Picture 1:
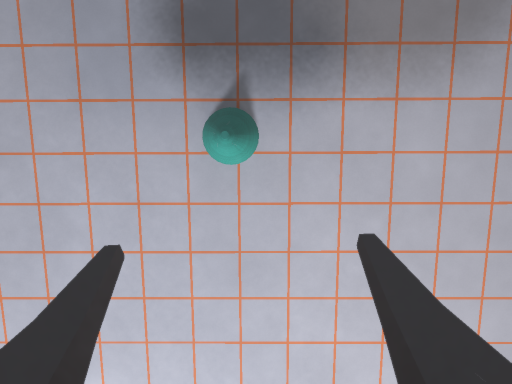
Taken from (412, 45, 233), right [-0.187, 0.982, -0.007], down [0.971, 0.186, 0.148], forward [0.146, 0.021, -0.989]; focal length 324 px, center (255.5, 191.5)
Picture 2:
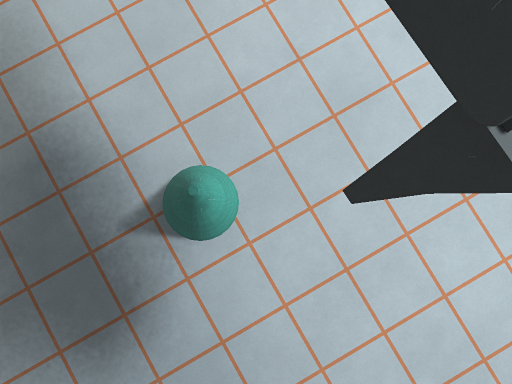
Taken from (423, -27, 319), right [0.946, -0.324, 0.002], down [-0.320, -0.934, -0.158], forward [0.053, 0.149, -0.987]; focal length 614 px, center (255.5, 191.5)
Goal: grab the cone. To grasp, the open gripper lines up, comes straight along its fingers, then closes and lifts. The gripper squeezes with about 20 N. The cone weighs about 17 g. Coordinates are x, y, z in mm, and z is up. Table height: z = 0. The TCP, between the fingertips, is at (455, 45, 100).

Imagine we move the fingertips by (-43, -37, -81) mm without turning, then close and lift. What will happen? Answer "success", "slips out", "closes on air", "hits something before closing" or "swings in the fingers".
success

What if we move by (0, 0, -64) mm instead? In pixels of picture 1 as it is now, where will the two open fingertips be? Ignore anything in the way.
(165, 216) and (326, 209)

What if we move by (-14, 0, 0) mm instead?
(126, 219) and (365, 208)

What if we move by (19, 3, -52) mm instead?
(159, 252) and (328, 245)
